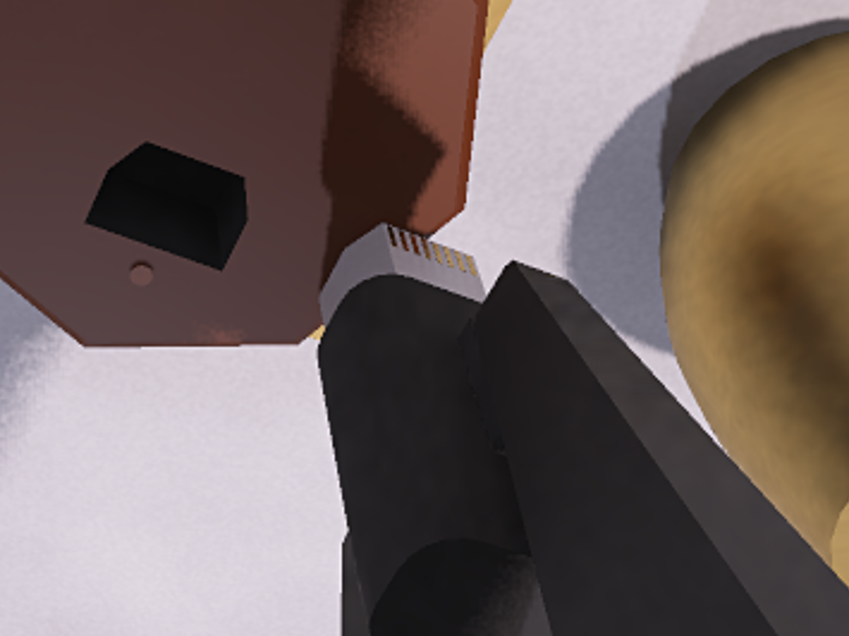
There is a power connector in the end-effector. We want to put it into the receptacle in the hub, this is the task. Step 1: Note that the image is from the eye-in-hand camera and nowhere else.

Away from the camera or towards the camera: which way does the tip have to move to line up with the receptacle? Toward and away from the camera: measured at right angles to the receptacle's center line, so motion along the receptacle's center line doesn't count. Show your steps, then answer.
Tip at x=404, y=279, receptacle at x=174, y=204
Gap along the axis ≈ 0.2 mm
Pushed straight in, it lands at x=404, y=277
Its miss has a component of 115.6 px away from the camera
Scale that way ≈ 10.12 px/mm
Offset = 115.6 / 10.12 = 11.4 mm
Final answer: Towards
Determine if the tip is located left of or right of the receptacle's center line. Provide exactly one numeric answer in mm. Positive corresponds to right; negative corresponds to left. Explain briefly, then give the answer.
Tip at x=404, y=279, receptacle at x=174, y=204
Gap along the axis ≈ 0.2 mm
Pushed straight in, it lands at x=404, y=277
Its miss has a component of 213.6 px right
Scale that way ≈ 11.68 px/mm
Offset = 213.6 / 11.68 = 18.3 mm
Final answer: +18.3
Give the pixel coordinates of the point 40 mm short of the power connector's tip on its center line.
x=481, y=562
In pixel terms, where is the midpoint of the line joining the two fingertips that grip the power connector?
x=446, y=406
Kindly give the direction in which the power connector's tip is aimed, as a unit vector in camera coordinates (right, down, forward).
[0.01, -0.58, 0.82]
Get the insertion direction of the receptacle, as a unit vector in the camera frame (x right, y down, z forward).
[0.00, -0.59, 0.81]
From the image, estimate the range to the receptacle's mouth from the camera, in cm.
16.2 cm
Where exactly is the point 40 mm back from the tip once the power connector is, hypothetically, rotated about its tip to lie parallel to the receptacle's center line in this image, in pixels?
x=482, y=567
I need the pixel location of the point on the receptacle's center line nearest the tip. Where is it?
x=174, y=205
